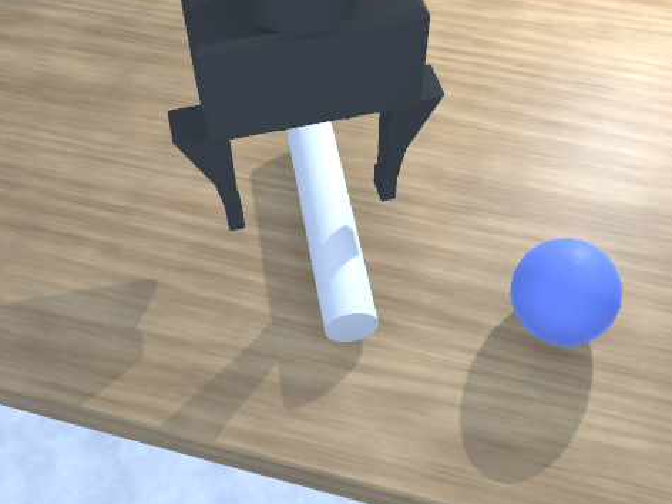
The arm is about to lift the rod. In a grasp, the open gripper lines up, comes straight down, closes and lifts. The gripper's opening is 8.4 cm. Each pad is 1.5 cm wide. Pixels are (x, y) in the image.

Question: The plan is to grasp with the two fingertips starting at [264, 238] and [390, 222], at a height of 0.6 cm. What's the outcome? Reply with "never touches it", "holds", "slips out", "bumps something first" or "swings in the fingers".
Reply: holds
